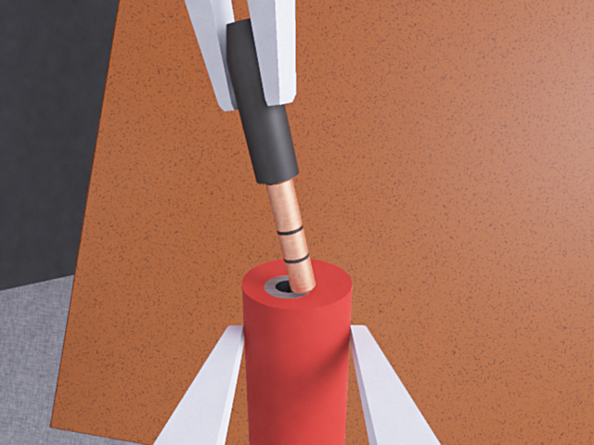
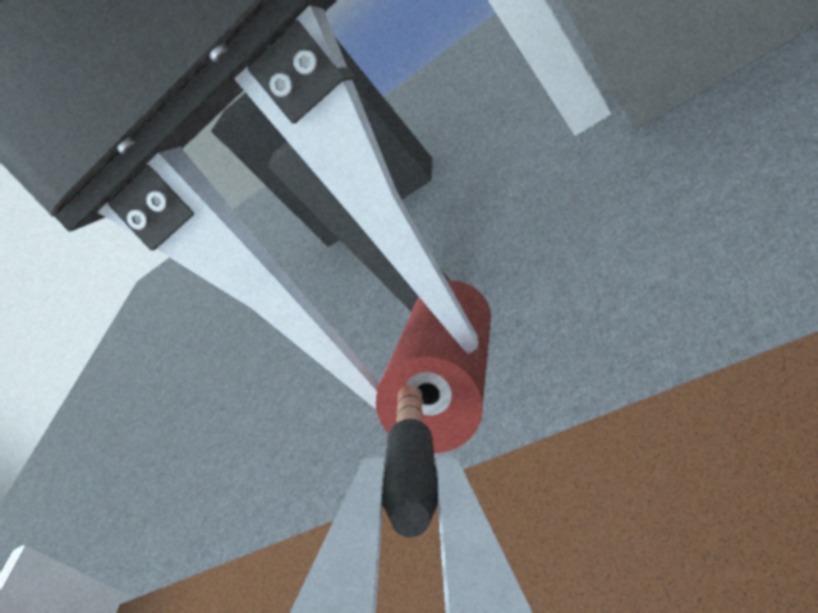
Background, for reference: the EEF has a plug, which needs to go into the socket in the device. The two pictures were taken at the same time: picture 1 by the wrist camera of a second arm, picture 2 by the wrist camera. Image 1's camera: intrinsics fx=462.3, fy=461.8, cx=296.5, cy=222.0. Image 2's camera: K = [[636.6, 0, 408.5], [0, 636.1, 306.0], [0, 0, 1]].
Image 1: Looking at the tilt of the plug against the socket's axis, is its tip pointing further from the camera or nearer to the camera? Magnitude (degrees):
1° further
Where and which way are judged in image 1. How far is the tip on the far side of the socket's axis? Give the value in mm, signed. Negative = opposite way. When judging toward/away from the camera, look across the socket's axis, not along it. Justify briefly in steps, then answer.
Image 1: tip at [303, 289], socket at [288, 286]
Image 2: tip at [409, 394], socket at [427, 393]
Let g be the gap along the axis, d the offset away from image 1's camera, and s the offset to the right in image 1
s ≈ 3.9 mm
In image 1 it looks -0.8 mm out along the axis: 0.88 g + 0.47 d - 0.01 s = -0.8
In image 2 it looks -4.5 mm across the axis (right is positive): 0.79 d - 0.61 s = -4.5
Solving: g = 0.6 mm, d = -2.7 mm
Answer: -2.7
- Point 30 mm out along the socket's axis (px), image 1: [287, 173]
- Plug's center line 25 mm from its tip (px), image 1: [282, 196]
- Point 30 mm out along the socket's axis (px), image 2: [410, 455]
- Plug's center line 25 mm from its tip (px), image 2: [410, 431]
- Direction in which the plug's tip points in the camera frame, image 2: [0.00, -0.20, 0.98]
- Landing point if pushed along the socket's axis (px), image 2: [410, 393]
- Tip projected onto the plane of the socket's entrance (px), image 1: [303, 291]
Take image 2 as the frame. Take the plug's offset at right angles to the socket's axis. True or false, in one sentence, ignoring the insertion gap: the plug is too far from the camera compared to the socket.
True, it is too far from the camera.
